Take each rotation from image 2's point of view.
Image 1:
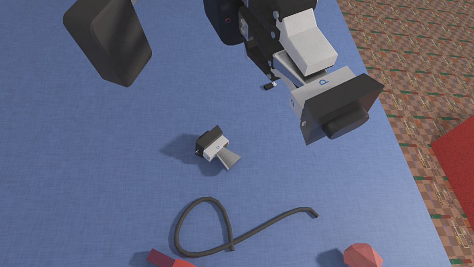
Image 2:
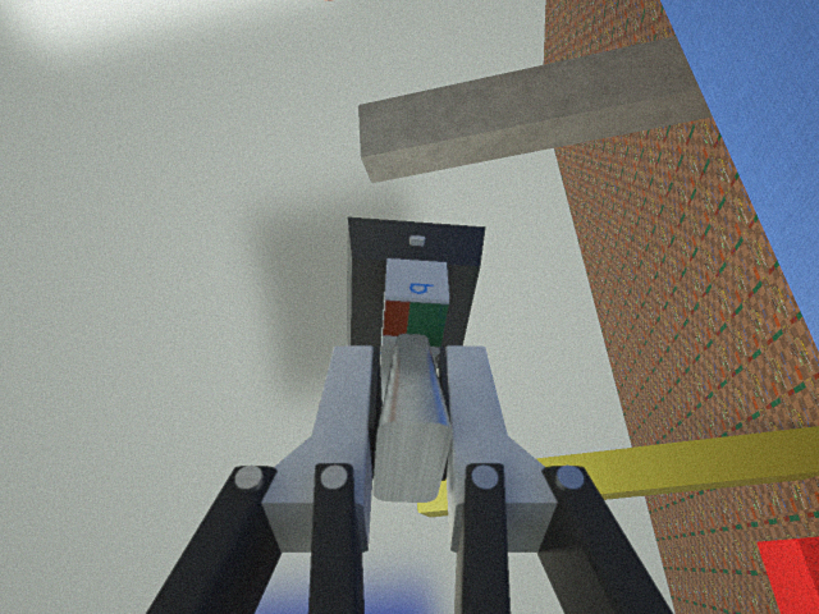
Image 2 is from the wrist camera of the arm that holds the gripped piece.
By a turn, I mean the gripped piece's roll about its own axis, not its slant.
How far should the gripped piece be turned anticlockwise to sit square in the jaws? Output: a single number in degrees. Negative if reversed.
5
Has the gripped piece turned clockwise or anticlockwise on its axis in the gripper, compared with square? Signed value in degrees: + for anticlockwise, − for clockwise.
-5
